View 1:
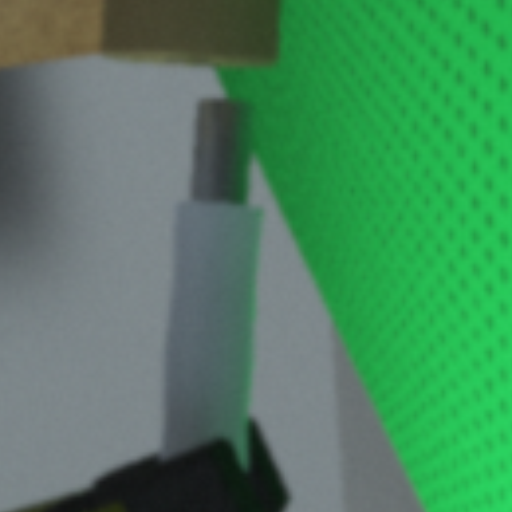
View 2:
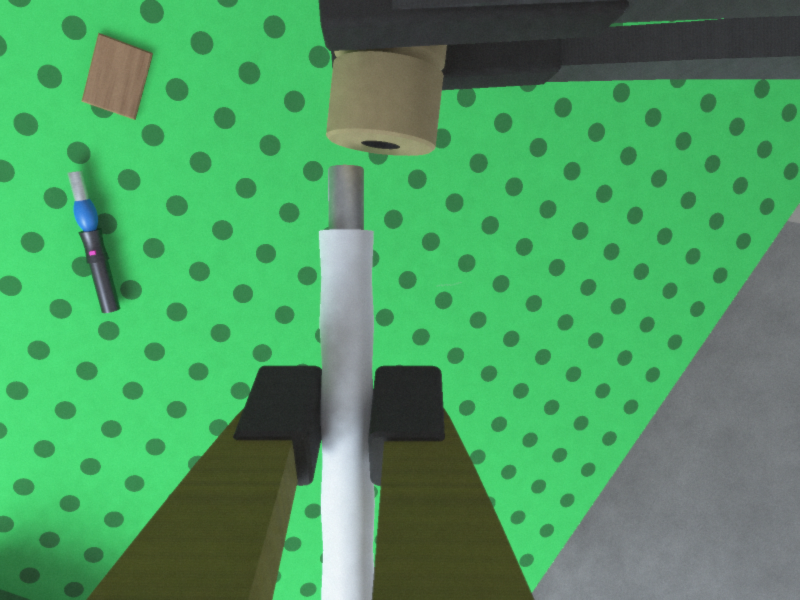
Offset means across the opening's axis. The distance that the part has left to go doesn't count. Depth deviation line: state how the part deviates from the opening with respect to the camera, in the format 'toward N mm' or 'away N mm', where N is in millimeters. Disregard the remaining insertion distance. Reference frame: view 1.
away 4 mm
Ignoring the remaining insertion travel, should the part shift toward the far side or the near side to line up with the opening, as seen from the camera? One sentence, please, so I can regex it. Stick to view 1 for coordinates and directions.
It should shift toward the near side.
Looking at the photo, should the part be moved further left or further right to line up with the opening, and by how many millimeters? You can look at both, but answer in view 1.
Further left, 3 mm
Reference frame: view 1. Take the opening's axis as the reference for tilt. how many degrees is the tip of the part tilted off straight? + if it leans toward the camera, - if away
-6.2°
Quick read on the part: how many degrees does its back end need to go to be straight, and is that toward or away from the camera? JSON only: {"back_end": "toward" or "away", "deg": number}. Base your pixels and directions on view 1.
{"back_end": "away", "deg": 6.2}
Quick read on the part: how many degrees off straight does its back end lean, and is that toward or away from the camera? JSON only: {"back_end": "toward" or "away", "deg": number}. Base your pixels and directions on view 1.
{"back_end": "toward", "deg": 6.2}
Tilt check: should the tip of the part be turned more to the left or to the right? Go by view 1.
left
